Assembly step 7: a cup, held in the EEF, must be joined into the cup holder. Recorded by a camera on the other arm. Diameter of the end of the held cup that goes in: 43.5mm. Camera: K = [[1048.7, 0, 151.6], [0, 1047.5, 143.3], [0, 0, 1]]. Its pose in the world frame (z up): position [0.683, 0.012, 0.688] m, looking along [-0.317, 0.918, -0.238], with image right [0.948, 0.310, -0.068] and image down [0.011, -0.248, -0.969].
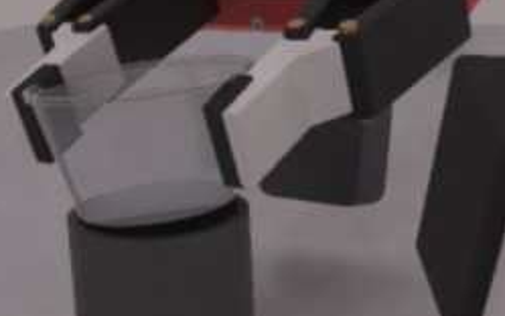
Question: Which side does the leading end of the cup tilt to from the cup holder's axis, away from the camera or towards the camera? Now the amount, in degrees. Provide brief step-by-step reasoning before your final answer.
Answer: If it were straight, the cup would be seen about 73° from end-on
It's seen about 76° from end-on
Its top leans 76 - 73 = 3° away from the camera, so its leading end points towards the camera
Final answer: Towards, 3°
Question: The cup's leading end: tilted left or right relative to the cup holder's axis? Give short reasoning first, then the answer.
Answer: Leading end at [156, 202]
30 mm back along its center line: [141, 95]
If it were straight, that would be at [149, 96]
The difference has a component of 8.0 px left
At about 3.7 px/mm, that's 8.0 / 3.7 = 2.2 mm
Its top leans asin(2.2 / 30) = 4° that way, so its leading end points right
Final answer: Right
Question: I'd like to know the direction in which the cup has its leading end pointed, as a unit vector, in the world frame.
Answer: [0.09, -0.03, -1.00]
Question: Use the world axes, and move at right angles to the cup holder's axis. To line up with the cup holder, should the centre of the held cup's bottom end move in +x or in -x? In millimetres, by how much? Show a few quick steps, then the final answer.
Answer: Move right ≈ 0.1 mm, along [0.95, 0.33, 0.00]
Move away from the camera ≈ 6.5 mm, along [-0.33, 0.95, 0.00]
x: 0.1 × 0.95 + 6.5 × -0.33 = -2.0 mm
Final answer: -x, 2.0 mm
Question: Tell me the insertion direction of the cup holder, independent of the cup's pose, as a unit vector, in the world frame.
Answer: [0.00, 0.00, -1.00]
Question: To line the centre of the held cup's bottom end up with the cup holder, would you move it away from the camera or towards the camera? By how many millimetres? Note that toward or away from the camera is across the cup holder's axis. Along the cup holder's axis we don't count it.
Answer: Away, 6.5 mm
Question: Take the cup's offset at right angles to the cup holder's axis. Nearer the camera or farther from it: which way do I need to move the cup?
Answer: Farther from it.
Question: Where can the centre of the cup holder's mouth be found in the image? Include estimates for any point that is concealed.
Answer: [157, 210]
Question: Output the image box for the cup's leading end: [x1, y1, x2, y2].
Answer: [78, 181, 234, 225]
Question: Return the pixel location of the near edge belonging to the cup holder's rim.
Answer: [159, 236]
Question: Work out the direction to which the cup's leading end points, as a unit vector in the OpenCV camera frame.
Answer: [0.14, 0.97, 0.19]
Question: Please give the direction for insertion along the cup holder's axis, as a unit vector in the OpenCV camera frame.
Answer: [0.07, 0.97, 0.24]
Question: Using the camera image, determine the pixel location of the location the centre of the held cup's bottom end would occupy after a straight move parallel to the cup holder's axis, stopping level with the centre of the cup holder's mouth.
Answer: [157, 217]
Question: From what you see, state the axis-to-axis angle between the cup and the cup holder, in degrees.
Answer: 5°
